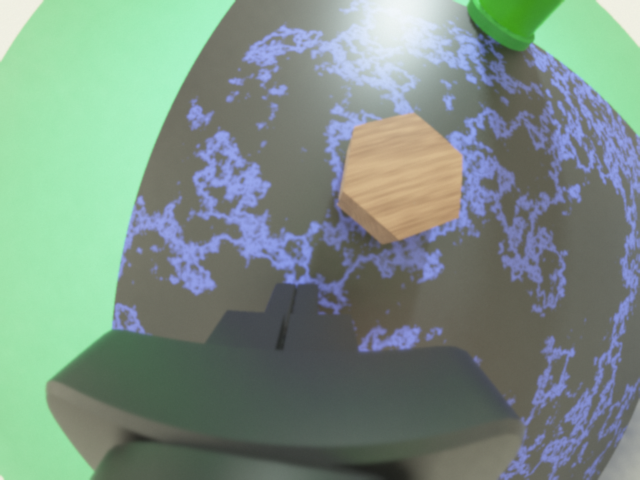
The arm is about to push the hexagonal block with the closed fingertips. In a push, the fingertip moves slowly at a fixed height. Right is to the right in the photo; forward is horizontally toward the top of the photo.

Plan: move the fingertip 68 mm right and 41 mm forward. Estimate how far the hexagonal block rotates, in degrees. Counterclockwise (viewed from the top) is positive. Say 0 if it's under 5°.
29
